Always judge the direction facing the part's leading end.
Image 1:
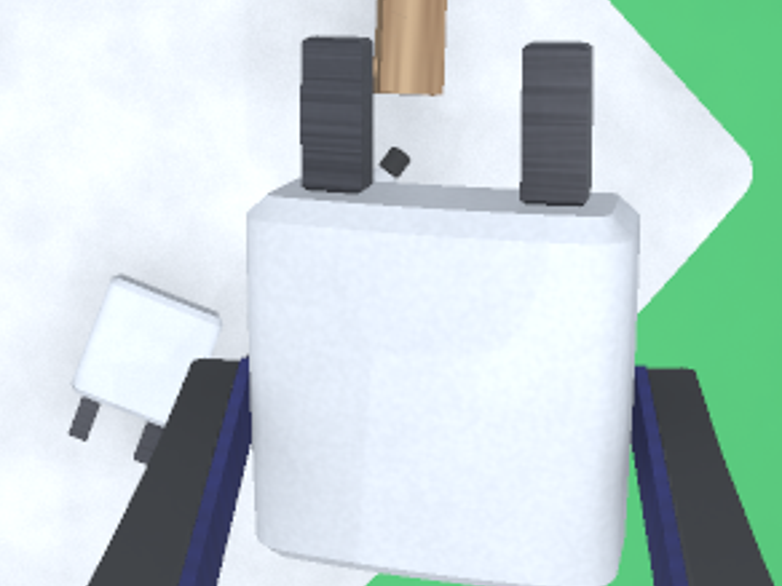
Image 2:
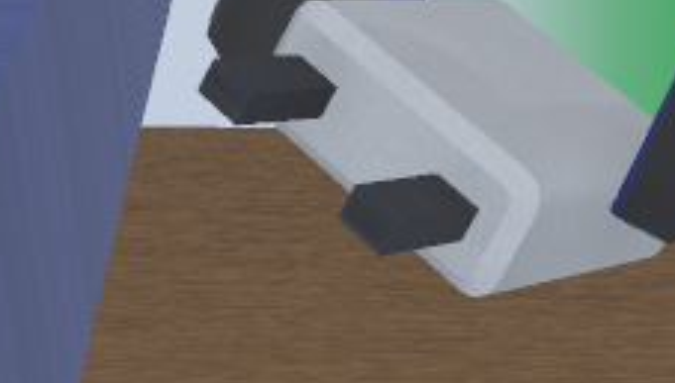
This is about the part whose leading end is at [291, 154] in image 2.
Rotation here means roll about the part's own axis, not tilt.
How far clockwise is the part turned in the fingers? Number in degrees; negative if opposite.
+12.6
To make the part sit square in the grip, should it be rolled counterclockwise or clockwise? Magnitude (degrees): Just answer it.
12.6 degrees counterclockwise
